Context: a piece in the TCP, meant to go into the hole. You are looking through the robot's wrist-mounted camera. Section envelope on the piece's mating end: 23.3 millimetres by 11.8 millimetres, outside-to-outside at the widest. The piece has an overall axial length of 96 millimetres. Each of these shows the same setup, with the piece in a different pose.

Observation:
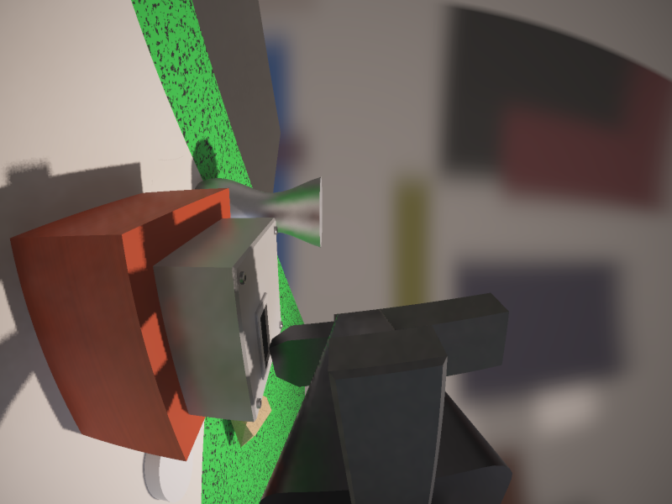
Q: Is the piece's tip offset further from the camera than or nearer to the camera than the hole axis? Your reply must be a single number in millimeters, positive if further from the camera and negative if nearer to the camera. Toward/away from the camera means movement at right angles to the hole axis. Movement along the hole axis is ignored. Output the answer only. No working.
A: -0.7

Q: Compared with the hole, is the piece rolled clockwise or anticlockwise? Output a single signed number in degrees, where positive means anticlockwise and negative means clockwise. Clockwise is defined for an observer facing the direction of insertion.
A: 0
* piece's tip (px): (273, 357)
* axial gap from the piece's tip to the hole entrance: 3.8 mm

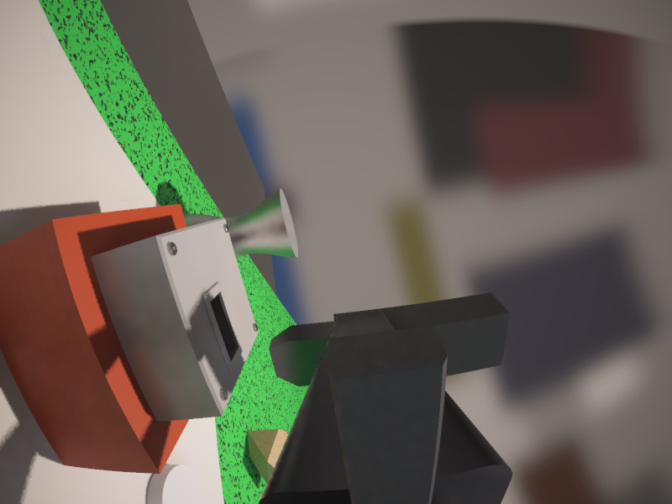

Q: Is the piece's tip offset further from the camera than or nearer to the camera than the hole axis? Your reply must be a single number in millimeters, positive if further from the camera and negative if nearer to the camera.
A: +11.4

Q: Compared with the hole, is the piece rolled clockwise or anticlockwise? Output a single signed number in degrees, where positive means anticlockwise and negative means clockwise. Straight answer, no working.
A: +9
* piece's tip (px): (273, 357)
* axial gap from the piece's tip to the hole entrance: 14.1 mm

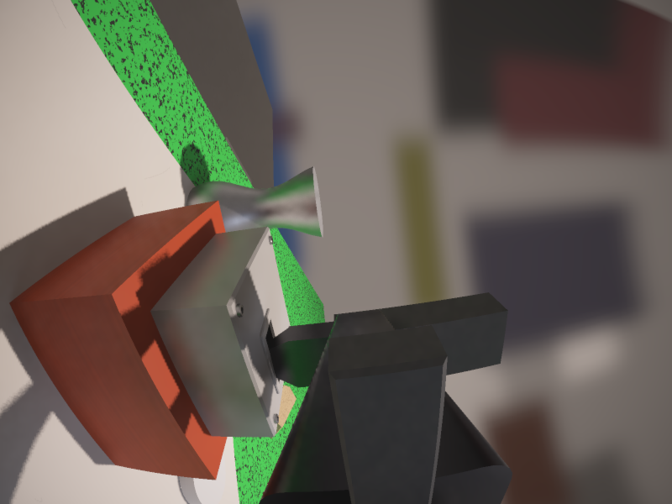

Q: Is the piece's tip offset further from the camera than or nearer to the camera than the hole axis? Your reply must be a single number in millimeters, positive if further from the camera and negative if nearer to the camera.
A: -4.4

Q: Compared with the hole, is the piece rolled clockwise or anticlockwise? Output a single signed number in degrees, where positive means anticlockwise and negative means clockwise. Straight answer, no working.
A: -5
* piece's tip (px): (273, 358)
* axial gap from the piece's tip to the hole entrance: 0.3 mm

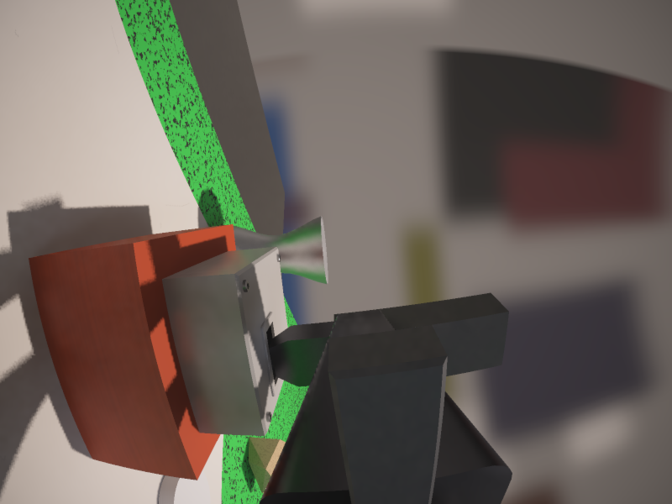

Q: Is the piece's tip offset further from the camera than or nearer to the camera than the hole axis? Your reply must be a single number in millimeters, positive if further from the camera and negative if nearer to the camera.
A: -4.8

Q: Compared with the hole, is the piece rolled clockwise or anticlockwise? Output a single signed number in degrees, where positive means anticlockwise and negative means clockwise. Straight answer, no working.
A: +10
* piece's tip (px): (273, 357)
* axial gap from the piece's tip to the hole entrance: 1.1 mm

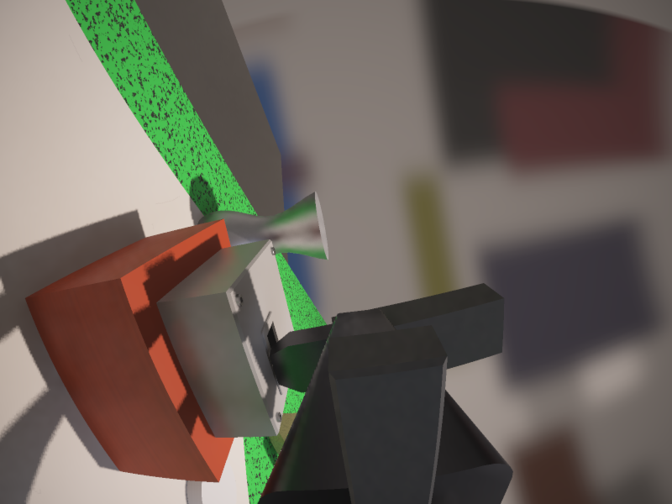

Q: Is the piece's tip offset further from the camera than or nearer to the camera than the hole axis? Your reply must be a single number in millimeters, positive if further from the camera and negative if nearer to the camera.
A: -8.3

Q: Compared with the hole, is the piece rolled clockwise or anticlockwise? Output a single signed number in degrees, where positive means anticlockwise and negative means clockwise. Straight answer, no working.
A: 0
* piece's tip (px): (274, 365)
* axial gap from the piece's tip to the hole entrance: 0.5 mm

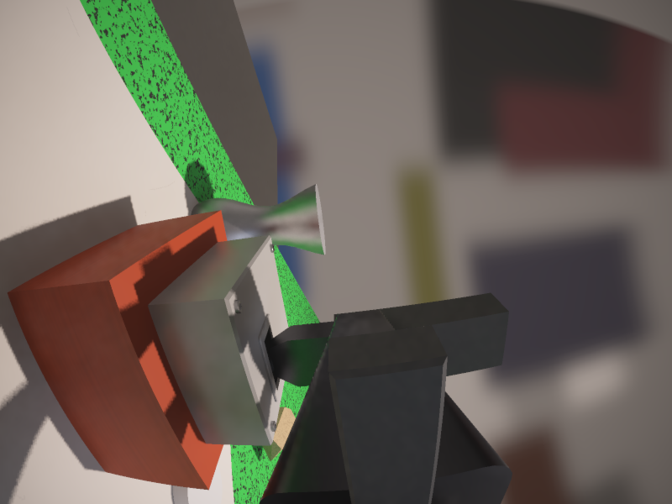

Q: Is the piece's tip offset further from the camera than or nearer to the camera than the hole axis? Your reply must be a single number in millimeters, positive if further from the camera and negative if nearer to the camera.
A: 0.0

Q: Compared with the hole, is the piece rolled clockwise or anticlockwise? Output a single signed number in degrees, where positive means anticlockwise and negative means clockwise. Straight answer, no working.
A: 0
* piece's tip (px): (273, 357)
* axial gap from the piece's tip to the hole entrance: 0.1 mm

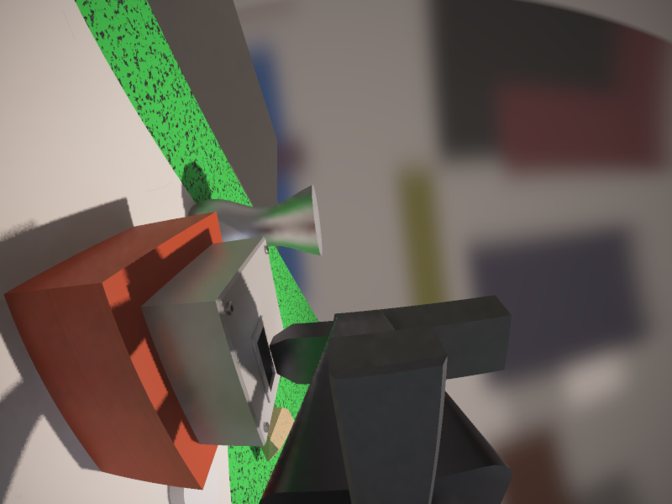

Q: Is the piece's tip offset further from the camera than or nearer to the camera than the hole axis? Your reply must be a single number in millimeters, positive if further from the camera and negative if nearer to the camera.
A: +2.6

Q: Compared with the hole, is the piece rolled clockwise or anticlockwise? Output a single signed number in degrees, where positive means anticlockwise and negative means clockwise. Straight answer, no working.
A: 0
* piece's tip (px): (274, 355)
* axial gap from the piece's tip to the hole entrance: 2.9 mm

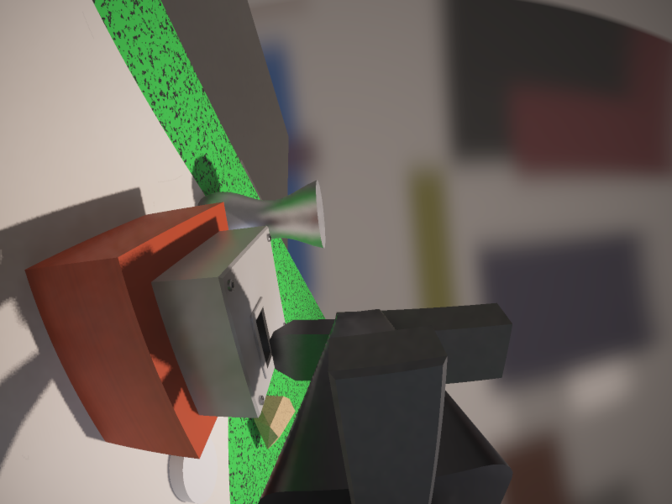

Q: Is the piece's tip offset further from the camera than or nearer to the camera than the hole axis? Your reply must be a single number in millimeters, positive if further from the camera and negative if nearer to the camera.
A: -8.1

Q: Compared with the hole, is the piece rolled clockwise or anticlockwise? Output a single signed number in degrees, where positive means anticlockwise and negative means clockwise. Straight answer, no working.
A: 0
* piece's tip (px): (274, 350)
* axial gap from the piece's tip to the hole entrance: 6.1 mm
